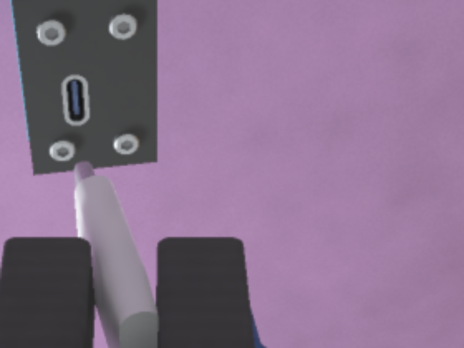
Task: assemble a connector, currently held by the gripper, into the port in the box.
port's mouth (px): (75, 100)
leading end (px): (83, 183)
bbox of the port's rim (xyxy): [66, 78, 85, 121]
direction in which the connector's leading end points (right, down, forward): [-0.26, -0.62, 0.74]
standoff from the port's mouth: 26.1 mm
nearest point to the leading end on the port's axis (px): (93, 203)
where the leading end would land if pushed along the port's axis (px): (67, 81)
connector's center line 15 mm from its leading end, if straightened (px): (96, 260)

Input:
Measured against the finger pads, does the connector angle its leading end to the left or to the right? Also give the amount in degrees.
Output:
15° left

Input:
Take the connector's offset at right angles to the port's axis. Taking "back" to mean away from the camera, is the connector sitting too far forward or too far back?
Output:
too far forward

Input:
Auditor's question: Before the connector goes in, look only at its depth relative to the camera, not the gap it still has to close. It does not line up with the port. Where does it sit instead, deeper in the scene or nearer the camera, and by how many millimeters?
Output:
Nearer the camera, 4.0 mm

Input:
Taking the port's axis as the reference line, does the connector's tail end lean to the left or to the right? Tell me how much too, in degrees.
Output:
6° right

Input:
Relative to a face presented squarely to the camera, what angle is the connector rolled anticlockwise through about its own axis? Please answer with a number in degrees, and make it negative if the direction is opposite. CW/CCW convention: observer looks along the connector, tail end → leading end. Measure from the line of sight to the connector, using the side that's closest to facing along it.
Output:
-11
